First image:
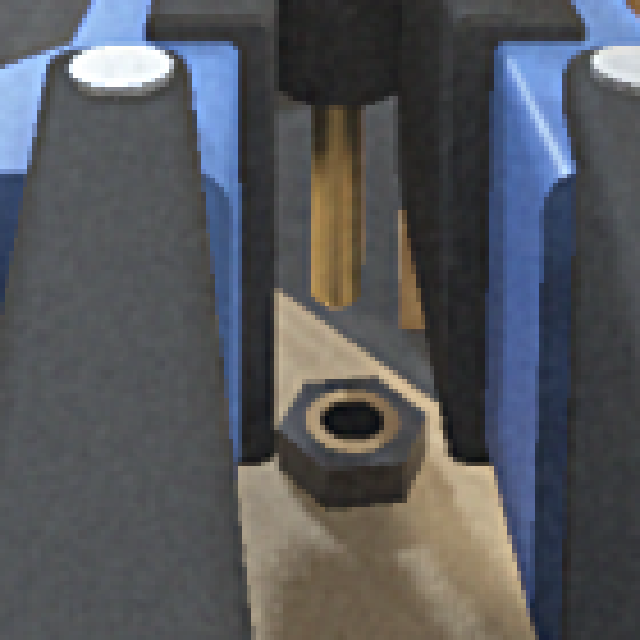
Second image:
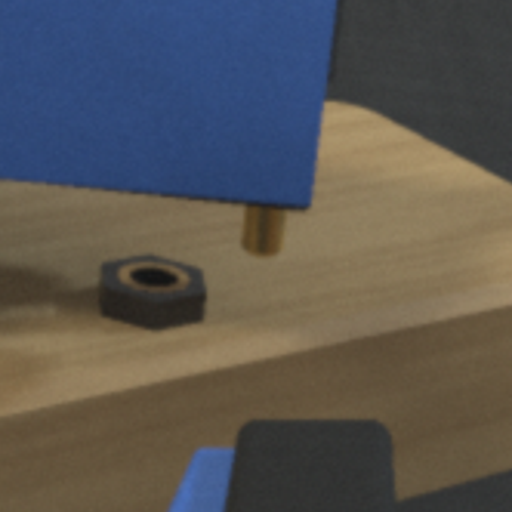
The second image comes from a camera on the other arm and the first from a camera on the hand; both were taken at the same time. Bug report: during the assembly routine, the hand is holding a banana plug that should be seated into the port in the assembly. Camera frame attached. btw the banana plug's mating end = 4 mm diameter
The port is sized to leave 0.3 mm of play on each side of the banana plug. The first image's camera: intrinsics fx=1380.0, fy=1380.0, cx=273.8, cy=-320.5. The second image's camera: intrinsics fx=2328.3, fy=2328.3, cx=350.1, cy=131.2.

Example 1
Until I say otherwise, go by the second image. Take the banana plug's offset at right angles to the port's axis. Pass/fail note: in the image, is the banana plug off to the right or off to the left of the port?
Off to the right

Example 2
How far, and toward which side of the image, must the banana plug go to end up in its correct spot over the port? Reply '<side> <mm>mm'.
left 9.7mm

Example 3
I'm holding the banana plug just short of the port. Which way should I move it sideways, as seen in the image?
Left.

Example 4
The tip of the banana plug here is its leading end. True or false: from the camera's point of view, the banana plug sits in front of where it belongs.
False

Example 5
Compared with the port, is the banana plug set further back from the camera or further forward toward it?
Further back

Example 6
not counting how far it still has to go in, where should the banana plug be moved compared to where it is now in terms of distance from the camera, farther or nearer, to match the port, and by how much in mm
nearer, 0.7 mm
